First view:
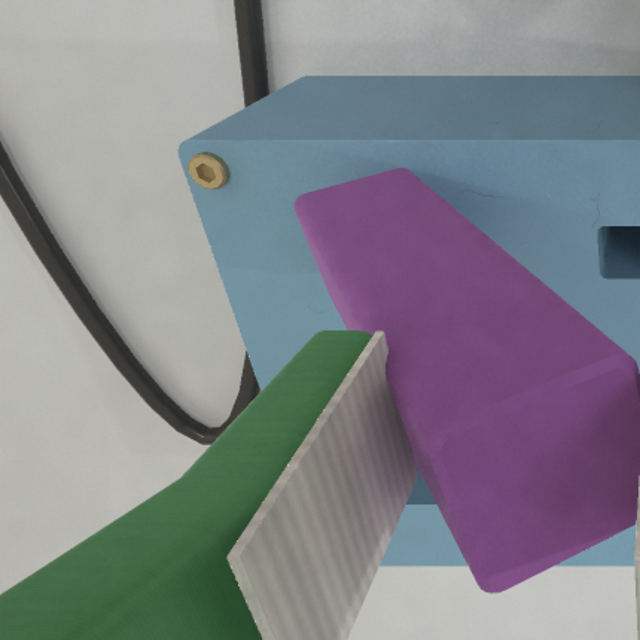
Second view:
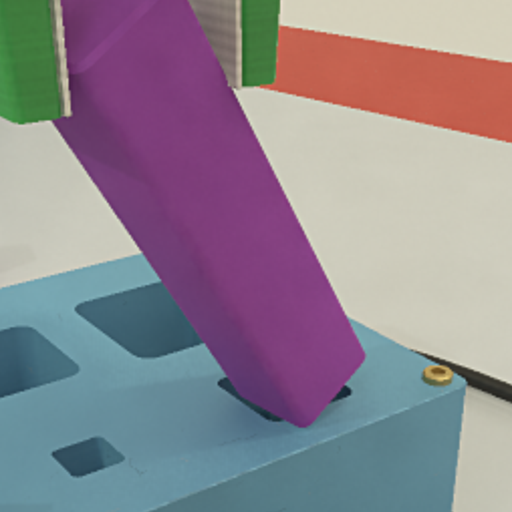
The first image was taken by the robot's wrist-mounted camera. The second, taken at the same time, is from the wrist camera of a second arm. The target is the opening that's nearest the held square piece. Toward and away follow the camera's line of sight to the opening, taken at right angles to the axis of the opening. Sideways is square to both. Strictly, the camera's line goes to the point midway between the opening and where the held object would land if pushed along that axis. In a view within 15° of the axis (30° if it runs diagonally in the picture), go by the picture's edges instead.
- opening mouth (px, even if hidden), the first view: (387, 253)
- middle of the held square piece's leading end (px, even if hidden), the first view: (370, 235)
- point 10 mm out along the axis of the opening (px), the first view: (370, 275)
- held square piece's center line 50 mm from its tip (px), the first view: (445, 331)
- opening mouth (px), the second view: (284, 387)
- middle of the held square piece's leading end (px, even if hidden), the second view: (302, 376)
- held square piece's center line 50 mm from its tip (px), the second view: (203, 209)
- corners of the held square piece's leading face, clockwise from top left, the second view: (298, 327), (365, 358), (306, 428), (241, 393)
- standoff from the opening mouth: 5.3 mm
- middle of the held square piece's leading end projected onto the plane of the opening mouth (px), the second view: (302, 397)
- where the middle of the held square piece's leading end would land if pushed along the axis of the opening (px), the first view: (380, 224)
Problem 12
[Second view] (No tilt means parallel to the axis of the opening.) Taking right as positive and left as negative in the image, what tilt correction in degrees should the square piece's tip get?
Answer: -21°
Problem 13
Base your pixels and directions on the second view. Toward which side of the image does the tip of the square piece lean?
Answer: Right
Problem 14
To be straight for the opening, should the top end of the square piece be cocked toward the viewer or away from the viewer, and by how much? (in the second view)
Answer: Away from the viewer, 23°
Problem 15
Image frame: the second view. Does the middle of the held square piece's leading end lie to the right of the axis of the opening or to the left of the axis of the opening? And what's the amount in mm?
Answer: right, 3.8 mm
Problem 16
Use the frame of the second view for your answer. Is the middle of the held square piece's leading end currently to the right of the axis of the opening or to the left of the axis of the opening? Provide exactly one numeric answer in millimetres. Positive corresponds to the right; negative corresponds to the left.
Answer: 3.8
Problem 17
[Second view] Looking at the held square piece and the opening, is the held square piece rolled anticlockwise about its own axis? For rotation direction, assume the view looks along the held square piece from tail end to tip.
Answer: yes
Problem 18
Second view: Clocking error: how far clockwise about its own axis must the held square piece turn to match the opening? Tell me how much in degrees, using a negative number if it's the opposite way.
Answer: 7
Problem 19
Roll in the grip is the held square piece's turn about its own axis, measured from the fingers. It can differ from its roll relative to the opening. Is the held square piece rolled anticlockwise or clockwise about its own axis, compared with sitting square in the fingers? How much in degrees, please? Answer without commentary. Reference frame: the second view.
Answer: anticlockwise, 9°
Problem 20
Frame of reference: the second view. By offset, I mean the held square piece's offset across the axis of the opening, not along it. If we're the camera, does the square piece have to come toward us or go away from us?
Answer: away from us
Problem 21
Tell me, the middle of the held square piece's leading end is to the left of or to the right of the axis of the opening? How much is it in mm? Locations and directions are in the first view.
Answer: left, 4.3 mm
